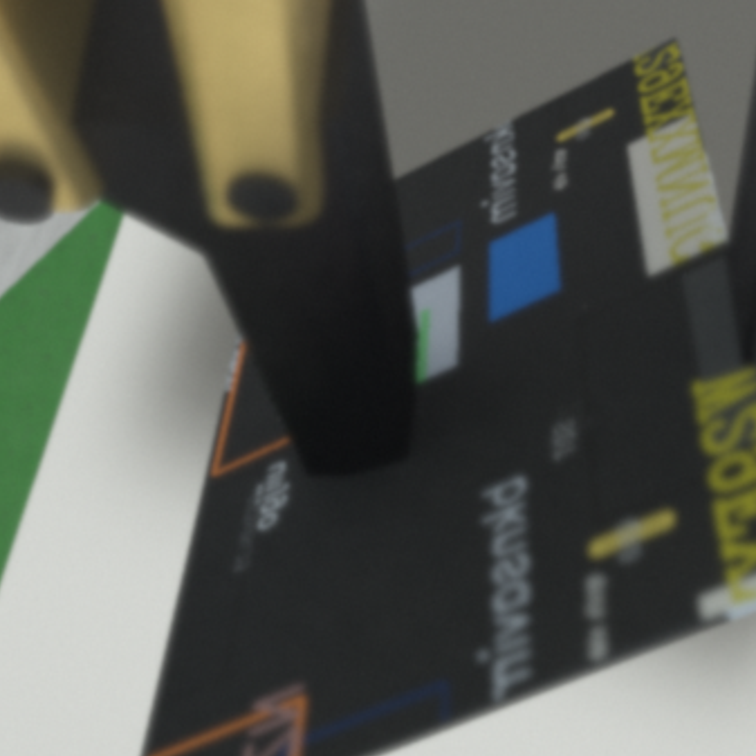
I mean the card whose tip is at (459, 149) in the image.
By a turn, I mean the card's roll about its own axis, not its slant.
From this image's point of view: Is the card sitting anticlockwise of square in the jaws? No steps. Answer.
Yes
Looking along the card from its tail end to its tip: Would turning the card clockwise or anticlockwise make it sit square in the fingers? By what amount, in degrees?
Clockwise, 27°
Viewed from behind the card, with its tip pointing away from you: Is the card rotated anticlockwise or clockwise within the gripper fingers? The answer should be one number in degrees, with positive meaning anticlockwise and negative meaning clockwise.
+27
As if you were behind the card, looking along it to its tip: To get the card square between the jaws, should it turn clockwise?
Yes
